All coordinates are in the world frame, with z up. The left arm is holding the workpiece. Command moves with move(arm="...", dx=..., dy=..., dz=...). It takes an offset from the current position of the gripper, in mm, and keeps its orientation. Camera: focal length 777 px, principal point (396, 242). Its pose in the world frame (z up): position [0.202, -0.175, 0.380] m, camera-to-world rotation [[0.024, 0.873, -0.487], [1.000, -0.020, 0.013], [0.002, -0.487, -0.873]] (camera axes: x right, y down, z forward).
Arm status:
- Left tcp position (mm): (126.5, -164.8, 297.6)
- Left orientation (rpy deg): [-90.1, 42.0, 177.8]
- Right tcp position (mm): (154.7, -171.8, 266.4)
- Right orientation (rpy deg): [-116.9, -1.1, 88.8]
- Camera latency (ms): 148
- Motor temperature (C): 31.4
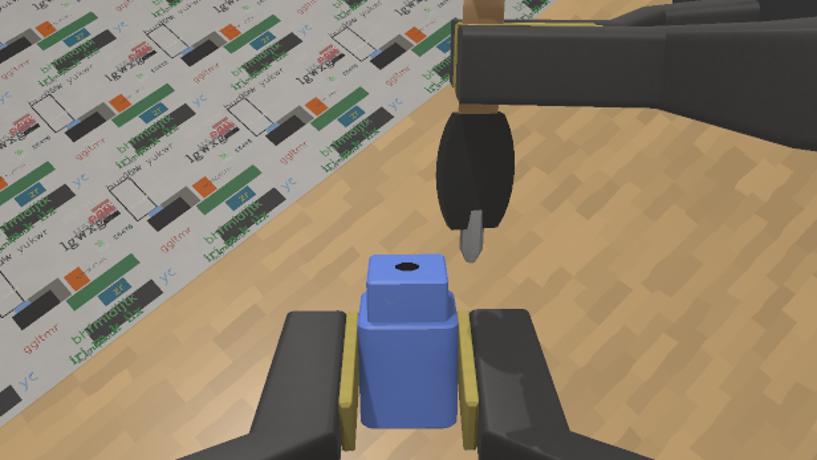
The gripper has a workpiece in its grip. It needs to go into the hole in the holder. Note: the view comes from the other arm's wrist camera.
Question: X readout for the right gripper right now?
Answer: 154.7
